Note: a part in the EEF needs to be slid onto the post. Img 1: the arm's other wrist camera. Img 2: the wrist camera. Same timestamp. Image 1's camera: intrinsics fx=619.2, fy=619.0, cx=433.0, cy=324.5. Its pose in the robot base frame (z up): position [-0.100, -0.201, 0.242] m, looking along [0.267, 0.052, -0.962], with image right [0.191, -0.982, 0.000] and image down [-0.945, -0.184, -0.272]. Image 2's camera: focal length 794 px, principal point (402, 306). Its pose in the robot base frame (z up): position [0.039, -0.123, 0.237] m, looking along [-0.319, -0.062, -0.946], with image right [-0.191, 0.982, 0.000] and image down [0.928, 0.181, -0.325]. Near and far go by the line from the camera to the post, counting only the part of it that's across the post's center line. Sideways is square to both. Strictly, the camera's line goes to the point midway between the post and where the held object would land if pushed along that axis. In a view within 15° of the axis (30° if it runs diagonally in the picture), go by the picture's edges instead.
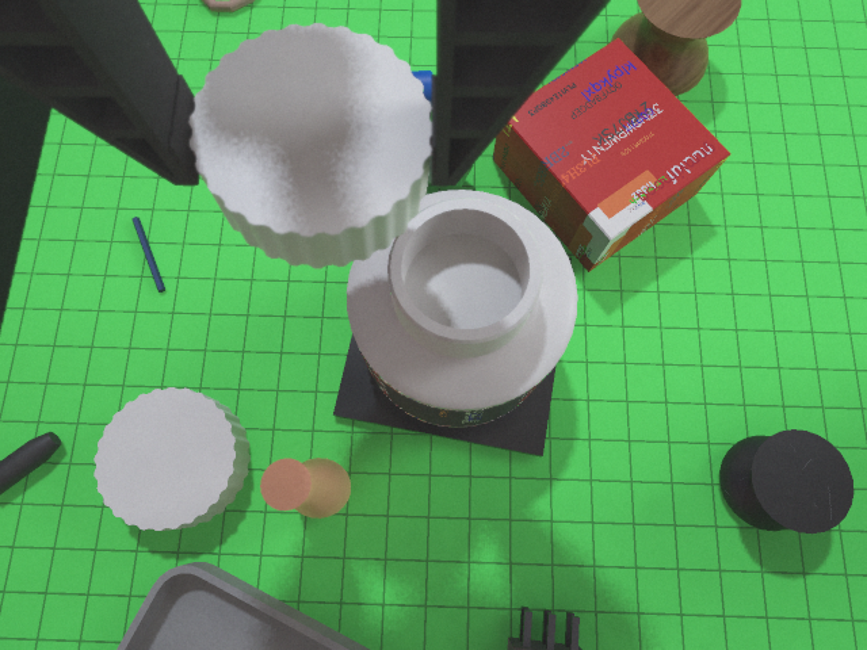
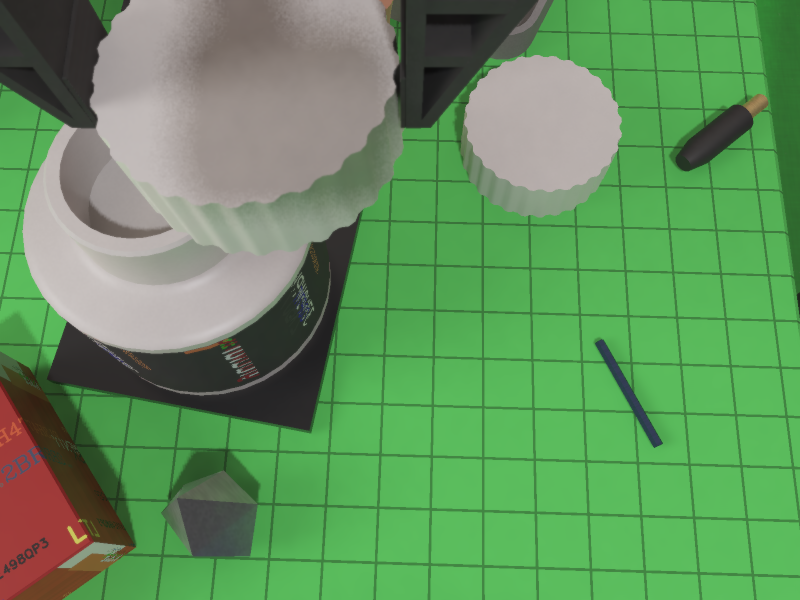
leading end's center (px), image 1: (322, 168)
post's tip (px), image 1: (465, 267)
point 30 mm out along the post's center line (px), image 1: (471, 221)
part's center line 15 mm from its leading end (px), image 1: (314, 132)
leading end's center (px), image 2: (268, 128)
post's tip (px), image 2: (140, 164)
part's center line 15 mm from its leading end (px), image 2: (247, 78)
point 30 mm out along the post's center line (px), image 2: (91, 87)
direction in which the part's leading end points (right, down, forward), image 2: [0.07, 0.33, 0.94]
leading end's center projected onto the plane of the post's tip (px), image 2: (293, 211)
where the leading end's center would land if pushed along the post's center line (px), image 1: (342, 229)

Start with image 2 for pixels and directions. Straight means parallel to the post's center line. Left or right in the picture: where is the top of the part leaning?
Left

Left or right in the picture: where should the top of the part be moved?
Right

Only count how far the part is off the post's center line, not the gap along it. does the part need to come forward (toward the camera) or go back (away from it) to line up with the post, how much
back, 26.2 mm

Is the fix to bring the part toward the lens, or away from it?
Away from the lens, 26.2 mm.

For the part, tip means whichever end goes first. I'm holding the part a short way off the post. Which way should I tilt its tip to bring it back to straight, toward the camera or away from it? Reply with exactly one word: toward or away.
away

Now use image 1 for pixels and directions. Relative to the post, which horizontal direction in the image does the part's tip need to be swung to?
Right

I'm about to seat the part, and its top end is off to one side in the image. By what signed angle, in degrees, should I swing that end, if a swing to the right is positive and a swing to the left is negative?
-4°
